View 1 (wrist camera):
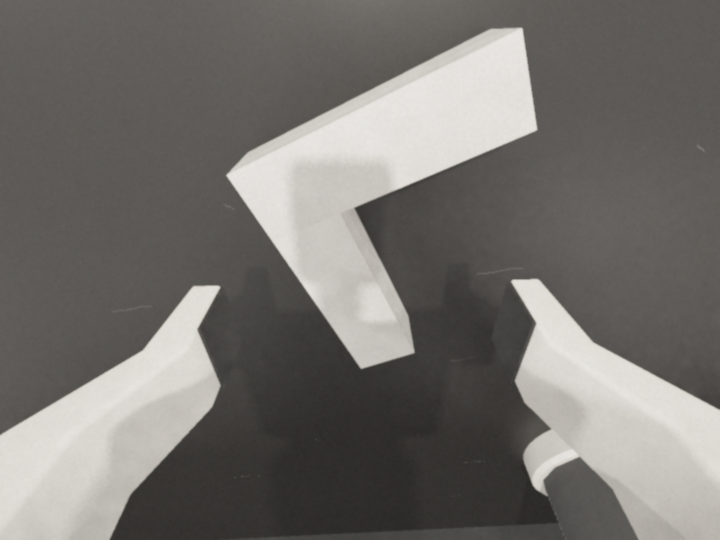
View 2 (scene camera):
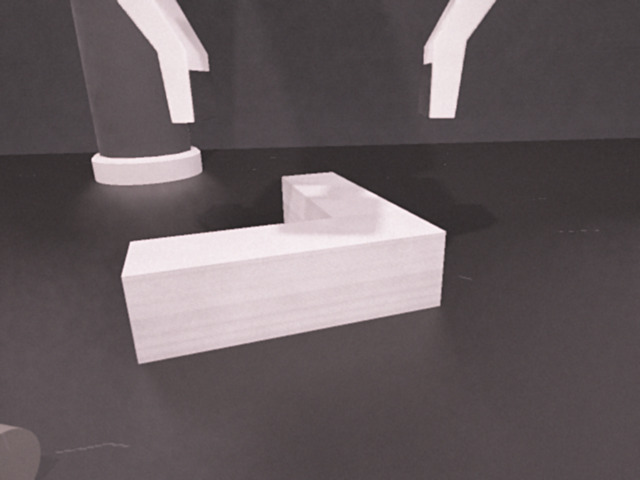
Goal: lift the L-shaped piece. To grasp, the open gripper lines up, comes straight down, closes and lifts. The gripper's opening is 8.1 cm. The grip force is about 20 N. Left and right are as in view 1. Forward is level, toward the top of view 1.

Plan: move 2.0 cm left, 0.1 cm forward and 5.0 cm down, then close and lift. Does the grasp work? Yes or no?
Yes

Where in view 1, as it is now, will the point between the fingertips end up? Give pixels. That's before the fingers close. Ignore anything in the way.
[317, 231]

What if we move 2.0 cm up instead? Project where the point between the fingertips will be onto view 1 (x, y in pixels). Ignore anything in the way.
[366, 366]

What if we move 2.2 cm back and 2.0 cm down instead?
[364, 321]

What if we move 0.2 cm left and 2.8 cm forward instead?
[359, 233]

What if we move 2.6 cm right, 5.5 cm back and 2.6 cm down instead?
[419, 363]

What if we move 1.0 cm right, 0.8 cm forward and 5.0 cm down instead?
[387, 216]

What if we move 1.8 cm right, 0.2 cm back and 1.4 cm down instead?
[416, 290]

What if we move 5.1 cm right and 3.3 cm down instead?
[495, 254]
